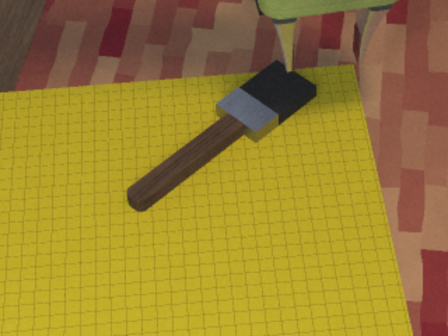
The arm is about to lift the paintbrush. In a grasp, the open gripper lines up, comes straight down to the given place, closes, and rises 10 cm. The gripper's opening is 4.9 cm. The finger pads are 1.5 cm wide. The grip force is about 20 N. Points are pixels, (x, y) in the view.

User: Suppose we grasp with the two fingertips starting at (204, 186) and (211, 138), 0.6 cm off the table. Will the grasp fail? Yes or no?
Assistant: Yes
